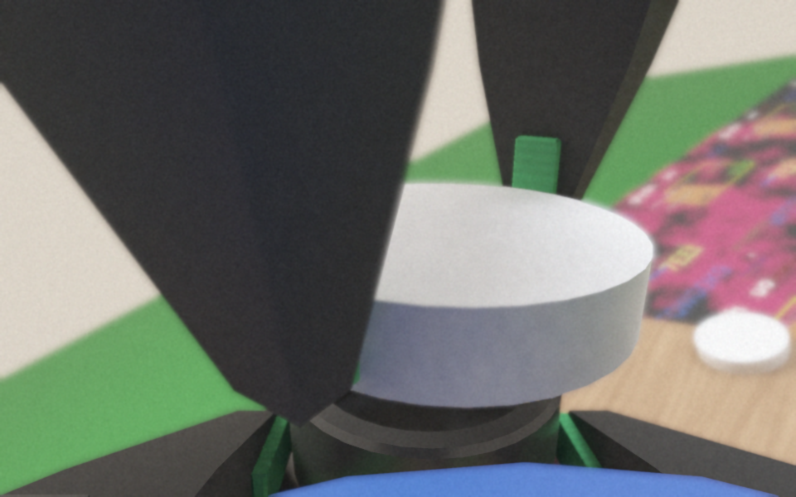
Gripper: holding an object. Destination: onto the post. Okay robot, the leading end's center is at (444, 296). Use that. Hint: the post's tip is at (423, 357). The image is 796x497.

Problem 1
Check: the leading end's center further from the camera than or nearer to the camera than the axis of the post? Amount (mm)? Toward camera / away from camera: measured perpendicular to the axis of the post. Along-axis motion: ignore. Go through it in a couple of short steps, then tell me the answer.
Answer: Leading end at (444, 296), post at (423, 357)
Gap along the axis ≈ 15.8 mm
Pushed straight on, it lands at (441, 387)
Its miss has a component of 28.8 px nearer to the camera
Scale that way ≈ 3.36 px/mm
Offset = 28.8 / 3.36 = 8.6 mm
Answer: Nearer, 8.6 mm
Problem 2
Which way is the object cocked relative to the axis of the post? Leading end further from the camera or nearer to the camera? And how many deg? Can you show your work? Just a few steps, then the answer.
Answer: If it were straight, the object would be seen about 65° from end-on
It's seen about 65° from end-on
Its back end leans 65 - 65 = 0°
Answer: 0 deg
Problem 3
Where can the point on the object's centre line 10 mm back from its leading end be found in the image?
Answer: (446, 233)
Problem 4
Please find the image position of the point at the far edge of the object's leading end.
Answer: (443, 239)
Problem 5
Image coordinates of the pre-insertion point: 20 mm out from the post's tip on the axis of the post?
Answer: (425, 250)
